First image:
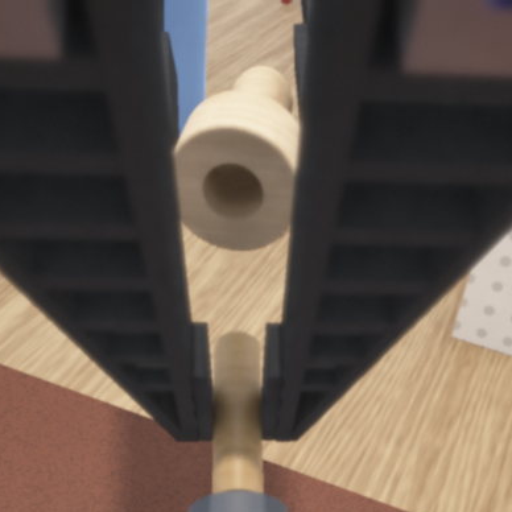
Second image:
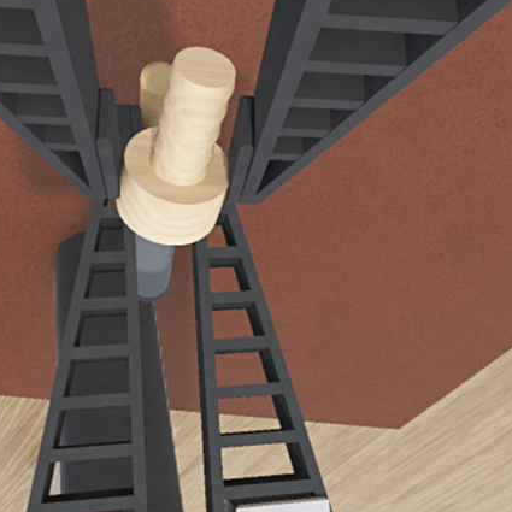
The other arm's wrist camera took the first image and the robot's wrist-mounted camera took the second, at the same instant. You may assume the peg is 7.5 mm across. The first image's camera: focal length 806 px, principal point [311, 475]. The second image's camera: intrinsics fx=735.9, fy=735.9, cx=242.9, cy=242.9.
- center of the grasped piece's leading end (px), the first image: [233, 192]
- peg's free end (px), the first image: [236, 337]
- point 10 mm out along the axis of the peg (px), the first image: [236, 288]
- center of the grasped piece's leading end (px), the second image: [167, 205]
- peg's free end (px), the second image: [160, 73]
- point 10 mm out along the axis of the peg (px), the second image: [162, 42]
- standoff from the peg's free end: 3.0 mm
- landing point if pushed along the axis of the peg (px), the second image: [166, 212]
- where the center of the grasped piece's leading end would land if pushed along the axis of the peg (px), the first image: [233, 210]
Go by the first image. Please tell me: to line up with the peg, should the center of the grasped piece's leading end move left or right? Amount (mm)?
right, 0.4 mm
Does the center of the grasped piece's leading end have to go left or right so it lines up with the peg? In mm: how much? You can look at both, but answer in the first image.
right, 0.4 mm
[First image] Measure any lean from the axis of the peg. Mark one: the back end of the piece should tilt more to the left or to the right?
left
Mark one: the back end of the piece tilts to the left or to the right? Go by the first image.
right
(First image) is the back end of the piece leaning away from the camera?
yes
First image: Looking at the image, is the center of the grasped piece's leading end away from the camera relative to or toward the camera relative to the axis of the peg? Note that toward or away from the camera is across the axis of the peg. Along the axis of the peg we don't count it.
toward
